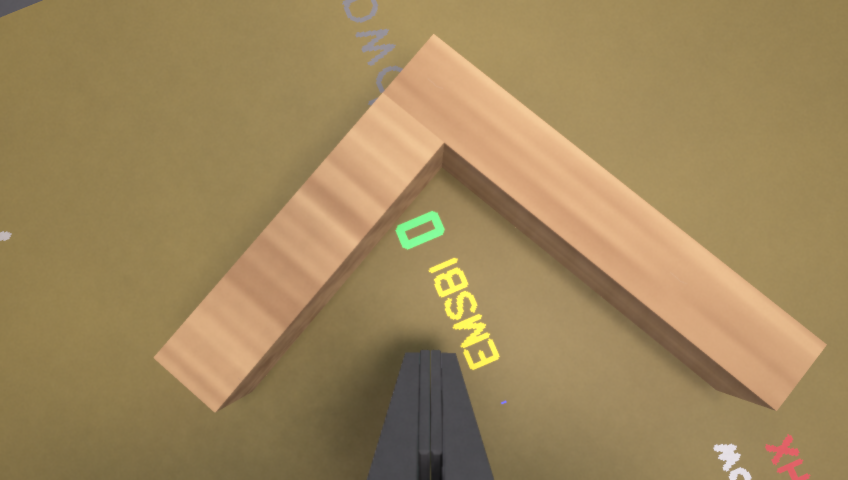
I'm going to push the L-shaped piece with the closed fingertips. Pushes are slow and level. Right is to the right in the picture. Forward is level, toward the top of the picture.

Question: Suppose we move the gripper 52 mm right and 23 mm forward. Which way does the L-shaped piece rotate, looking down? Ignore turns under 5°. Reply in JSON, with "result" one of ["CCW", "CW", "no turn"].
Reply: {"result": "CCW"}

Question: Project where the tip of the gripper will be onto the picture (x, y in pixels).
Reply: (678, 263)
